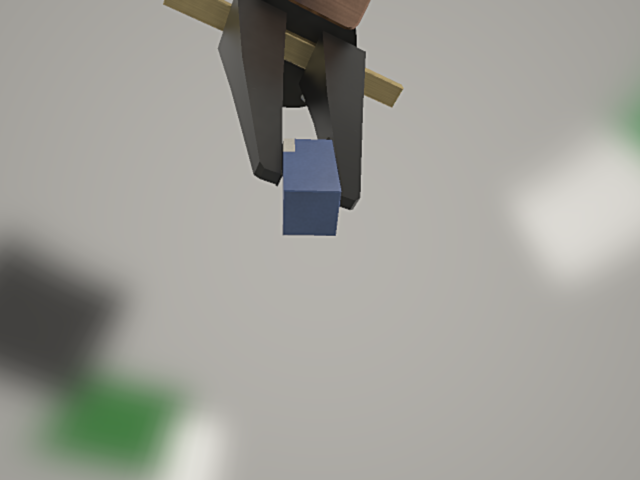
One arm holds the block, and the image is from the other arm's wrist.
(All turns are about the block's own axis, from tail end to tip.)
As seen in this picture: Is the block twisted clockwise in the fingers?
no
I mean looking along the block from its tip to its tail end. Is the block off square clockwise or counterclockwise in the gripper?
counterclockwise
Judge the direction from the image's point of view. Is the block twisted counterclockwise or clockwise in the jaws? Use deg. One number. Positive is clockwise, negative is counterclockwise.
-22
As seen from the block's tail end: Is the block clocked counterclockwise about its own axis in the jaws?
no
